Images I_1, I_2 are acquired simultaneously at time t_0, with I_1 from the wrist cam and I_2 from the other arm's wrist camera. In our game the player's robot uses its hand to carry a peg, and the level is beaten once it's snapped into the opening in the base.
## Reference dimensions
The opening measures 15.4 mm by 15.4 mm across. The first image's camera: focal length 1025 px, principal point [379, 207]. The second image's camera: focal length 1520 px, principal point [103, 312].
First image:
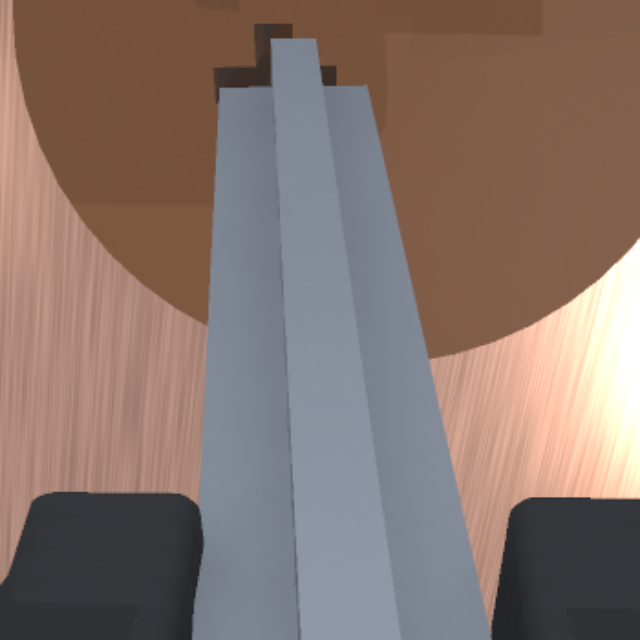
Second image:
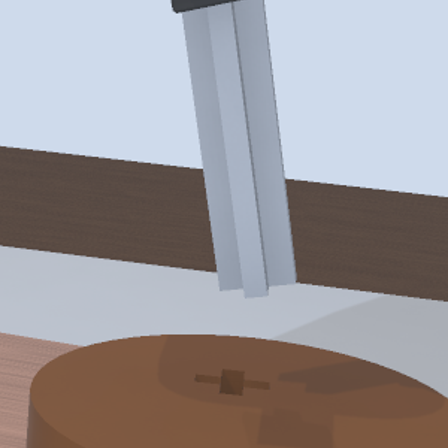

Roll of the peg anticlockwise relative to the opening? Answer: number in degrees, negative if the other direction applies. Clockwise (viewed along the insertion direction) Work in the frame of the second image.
-1.8
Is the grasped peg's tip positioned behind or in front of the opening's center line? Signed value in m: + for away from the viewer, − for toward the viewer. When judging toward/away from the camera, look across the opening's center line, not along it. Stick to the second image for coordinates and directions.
-0.0039
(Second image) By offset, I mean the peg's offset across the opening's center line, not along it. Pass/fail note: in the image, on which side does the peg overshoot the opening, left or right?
Right
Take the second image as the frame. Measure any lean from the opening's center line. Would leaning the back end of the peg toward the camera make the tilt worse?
Yes
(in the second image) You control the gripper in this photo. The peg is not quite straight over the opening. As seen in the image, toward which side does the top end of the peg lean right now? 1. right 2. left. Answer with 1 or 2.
2
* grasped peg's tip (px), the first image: [294, 106]
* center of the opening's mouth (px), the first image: [275, 85]
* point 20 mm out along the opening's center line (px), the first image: [260, 127]
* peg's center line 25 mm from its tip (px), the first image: [305, 241]
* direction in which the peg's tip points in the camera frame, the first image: [-0.11, -0.54, 0.84]
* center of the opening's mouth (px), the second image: [232, 382]
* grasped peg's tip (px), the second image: [258, 283]
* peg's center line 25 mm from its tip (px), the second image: [243, 164]
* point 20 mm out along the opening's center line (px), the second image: [242, 289]
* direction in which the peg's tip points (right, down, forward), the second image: [0.15, 0.92, 0.35]
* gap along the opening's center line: 0.0228 m
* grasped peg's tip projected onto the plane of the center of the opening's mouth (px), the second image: [246, 389]
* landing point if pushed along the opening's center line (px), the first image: [306, 60]
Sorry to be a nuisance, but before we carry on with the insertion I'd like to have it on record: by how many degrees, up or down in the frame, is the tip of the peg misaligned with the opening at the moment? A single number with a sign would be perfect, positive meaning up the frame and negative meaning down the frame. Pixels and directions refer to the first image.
+12.6°
